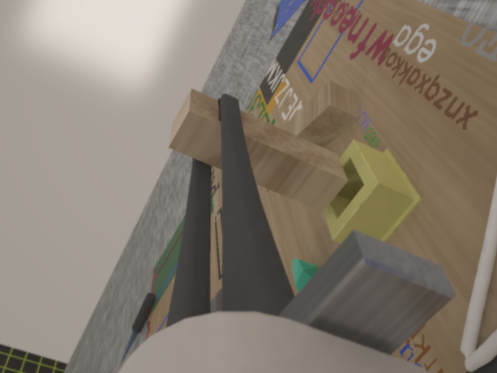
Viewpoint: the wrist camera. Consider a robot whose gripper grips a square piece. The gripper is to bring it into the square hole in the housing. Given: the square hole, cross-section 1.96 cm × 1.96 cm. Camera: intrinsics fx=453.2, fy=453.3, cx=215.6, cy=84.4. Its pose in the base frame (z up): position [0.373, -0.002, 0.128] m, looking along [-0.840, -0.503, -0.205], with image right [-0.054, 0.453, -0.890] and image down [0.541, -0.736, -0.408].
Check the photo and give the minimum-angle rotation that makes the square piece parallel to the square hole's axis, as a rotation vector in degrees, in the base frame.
[0, 0, 0]

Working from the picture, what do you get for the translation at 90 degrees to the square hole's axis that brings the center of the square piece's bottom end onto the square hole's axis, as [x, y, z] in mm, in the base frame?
[1.9, 1.8, 0.0]

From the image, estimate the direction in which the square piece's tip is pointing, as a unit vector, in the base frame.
[0.00, 0.00, -1.00]

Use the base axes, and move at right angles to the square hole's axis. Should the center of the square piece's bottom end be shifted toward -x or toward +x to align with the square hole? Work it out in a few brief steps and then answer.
Move toward the bottom of the picture ≈ -0.3 mm, along [0.60, -0.80, 0.00]
Move further from the camera ≈ -2.6 mm, along [-0.80, -0.60, 0.00]
x: -0.3 × 0.6 + -2.6 × -0.8 = 1.9 mm
Answer: +x

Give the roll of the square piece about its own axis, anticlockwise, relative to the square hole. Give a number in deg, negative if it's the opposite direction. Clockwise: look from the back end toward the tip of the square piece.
-3

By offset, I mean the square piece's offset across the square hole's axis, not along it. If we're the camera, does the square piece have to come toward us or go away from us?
toward us

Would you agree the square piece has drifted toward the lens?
No

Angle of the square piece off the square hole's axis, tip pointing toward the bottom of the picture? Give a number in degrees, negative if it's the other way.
0

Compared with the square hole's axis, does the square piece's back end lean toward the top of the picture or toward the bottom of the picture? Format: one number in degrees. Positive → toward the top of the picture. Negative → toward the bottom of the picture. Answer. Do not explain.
0

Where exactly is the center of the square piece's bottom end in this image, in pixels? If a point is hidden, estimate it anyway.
[330, 182]

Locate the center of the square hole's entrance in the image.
[343, 187]

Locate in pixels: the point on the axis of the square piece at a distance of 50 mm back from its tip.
[229, 138]

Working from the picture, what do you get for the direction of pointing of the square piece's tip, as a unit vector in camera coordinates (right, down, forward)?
[0.89, 0.41, 0.21]

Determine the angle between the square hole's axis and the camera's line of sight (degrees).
59 degrees

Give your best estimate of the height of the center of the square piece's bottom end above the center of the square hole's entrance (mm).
5.3 mm

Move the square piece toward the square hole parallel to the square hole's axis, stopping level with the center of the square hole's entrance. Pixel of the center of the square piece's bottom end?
[340, 186]

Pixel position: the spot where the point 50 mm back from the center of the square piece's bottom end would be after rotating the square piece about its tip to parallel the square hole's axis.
[229, 138]
